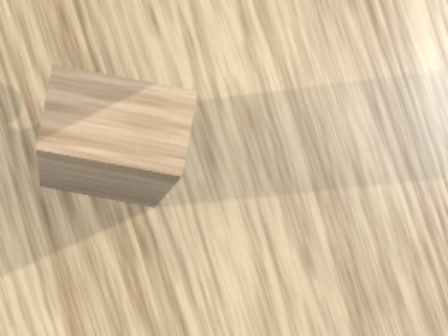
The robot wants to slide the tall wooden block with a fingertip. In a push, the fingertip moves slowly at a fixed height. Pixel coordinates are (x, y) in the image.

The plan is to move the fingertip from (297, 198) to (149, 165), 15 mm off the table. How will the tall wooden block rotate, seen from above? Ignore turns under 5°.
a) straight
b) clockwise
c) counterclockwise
a
